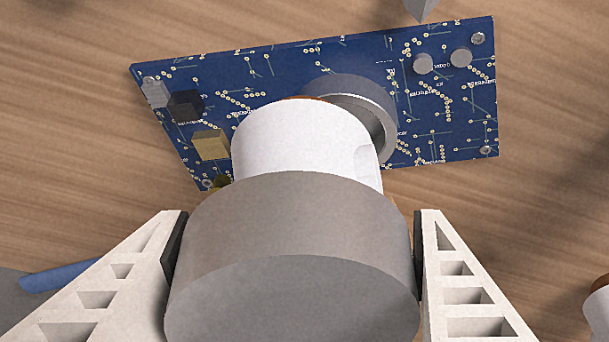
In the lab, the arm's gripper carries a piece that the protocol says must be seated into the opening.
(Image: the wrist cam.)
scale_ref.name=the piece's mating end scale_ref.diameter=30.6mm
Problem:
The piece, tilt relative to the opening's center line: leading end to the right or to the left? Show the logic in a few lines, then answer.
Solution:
Leading end at (304,131)
50 mm back along its center line: (300,255)
If it were straight, that would be at (282,256)
The difference has a component of 17.1 px to the right
At about 3.92 px/mm, that's 17.1 / 3.92 = 4.4 mm
Its back end leans asin(4.4 / 50) = 5° that way, so its leading end points to the left
Answer: Left
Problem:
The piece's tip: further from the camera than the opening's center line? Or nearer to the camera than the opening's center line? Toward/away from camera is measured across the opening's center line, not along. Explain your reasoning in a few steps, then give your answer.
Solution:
Leading end at (304,131), opening at (342,137)
Gap along the axis ≈ 15.0 mm
Pushed straight in, it lands at (309,103)
Its miss has a component of 29.6 px nearer to the camera
Scale that way ≈ 2.17 px/mm
Offset = 29.6 / 2.17 = 13.6 mm
Answer: Nearer
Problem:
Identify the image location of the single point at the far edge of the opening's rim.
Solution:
(338,167)
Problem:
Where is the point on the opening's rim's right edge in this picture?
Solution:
(384,143)
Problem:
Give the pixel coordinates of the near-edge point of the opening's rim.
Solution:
(348,104)
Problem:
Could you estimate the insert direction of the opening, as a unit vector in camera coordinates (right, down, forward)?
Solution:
[-0.04, -0.70, 0.72]
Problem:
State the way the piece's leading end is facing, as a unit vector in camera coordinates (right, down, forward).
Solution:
[-0.12, -0.69, 0.71]
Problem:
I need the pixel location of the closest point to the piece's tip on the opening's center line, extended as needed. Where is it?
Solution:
(340,166)
